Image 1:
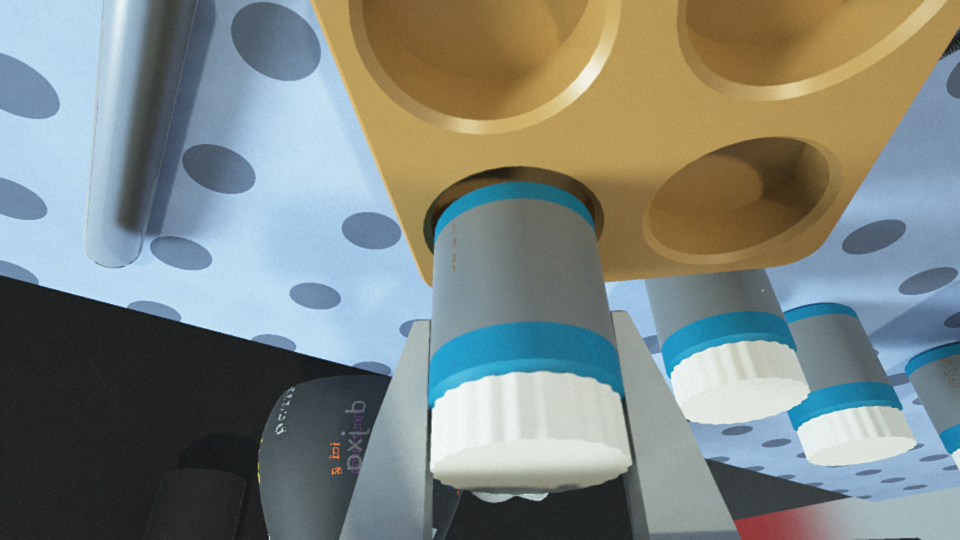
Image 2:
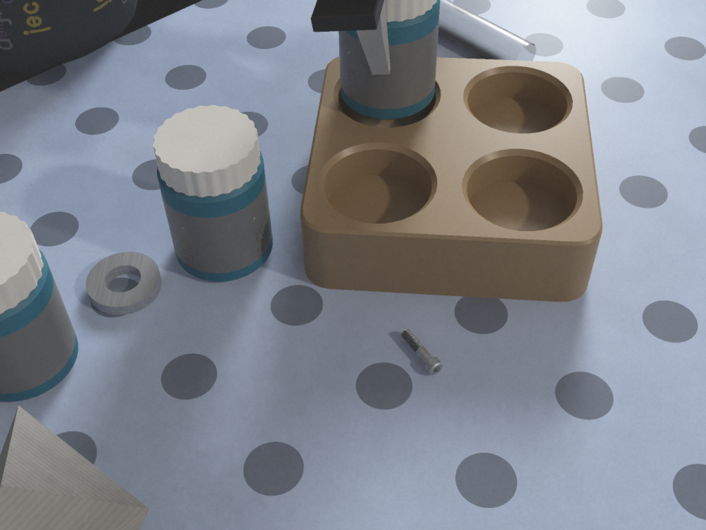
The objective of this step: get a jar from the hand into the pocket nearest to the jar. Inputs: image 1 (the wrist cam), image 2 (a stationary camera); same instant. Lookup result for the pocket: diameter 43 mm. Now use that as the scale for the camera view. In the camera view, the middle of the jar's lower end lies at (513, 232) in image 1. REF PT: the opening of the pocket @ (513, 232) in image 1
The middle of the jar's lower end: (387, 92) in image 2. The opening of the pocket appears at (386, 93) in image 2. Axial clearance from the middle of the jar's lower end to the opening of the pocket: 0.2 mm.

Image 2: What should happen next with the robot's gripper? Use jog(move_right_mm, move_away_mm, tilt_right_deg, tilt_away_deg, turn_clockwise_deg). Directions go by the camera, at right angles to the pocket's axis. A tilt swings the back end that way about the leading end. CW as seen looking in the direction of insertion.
jog(-0.2, 0.1, 0, 0, 0)
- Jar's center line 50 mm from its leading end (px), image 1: (526, 419)
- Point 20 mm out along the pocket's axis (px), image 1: (517, 296)
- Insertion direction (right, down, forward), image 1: [-0.02, -0.81, 0.58]
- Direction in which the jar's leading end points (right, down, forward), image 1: [-0.02, -0.81, 0.58]
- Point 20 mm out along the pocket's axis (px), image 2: (387, 54)
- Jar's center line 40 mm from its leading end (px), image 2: (388, 12)
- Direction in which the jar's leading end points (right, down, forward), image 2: [0.02, 0.67, 0.74]
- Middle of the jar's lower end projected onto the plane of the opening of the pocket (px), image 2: (387, 93)
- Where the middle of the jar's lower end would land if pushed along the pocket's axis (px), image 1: (513, 231)
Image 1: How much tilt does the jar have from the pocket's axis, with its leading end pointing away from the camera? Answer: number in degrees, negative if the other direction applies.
0.0
